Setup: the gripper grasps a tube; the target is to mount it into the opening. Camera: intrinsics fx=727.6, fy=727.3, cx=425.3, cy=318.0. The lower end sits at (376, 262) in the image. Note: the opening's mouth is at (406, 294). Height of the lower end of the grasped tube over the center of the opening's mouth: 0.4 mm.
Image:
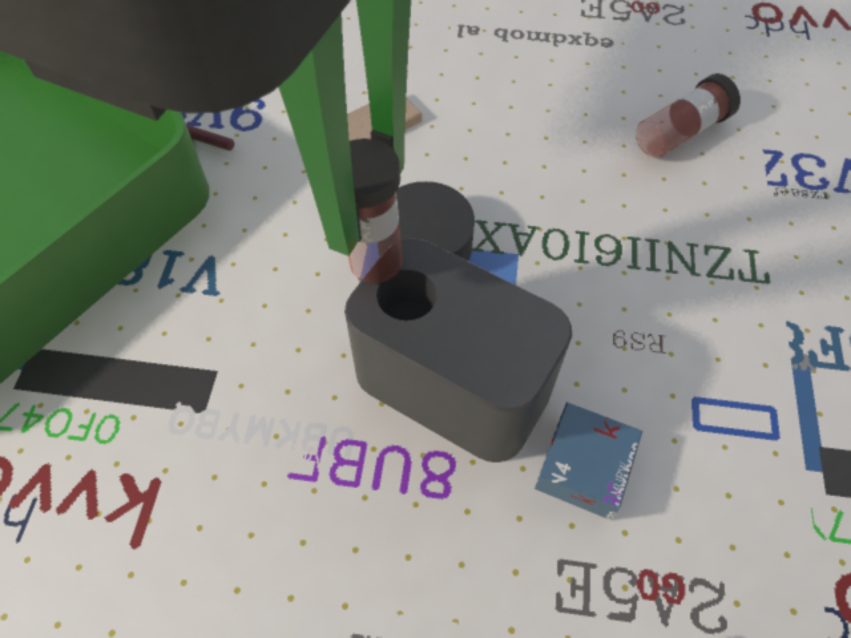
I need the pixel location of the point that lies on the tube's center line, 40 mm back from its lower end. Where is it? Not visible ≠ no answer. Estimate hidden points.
(362, 174)
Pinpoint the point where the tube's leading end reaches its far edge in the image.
(375, 243)
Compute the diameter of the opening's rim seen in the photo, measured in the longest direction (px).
60 px
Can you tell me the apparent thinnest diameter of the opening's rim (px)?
51 px
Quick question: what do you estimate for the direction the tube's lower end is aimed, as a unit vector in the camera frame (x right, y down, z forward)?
[0.03, 0.52, 0.85]
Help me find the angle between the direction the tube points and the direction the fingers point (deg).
2°
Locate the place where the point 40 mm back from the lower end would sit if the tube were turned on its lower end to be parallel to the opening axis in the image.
(367, 176)
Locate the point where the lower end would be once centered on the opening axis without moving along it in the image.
(406, 293)
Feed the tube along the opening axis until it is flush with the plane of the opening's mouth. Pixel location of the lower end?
(376, 263)
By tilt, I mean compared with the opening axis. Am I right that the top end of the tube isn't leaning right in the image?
Yes
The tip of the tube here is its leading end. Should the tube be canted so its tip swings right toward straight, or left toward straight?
Left
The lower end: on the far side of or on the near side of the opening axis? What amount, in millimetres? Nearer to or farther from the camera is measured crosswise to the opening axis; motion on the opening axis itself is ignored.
far side, 12 mm
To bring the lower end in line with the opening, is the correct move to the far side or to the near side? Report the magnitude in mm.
near side, 12 mm
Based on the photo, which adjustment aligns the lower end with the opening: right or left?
right
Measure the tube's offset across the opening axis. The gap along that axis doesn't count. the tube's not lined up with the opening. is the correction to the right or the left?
to the right
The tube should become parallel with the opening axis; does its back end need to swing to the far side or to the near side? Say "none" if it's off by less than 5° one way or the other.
none
